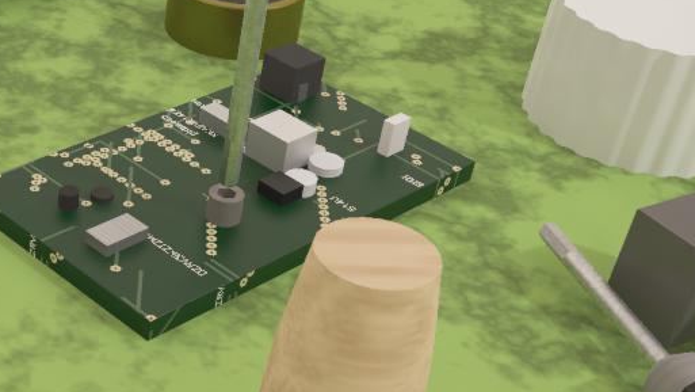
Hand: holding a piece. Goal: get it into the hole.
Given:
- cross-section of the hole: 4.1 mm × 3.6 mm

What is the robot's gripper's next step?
Roll the piece 10.9° anticlockwise, as seen from its rear end. Then push it straight in.
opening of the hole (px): (226, 193)
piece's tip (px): (228, 182)
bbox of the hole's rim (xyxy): [216, 188, 236, 198]
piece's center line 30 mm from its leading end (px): (251, 38)
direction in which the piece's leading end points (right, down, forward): [-0.05, 0.77, 0.64]
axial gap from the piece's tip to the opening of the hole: 2.3 mm
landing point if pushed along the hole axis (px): (226, 193)
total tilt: 0.0°
